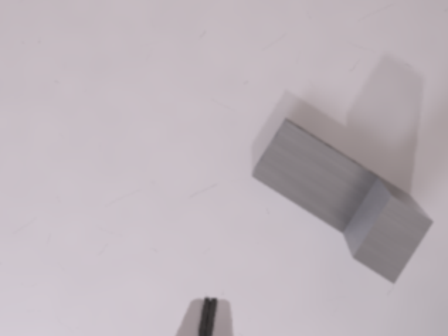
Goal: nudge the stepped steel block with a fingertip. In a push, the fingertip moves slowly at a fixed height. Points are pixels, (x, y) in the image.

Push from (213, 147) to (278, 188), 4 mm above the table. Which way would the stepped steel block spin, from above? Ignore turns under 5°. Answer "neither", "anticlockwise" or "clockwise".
anticlockwise
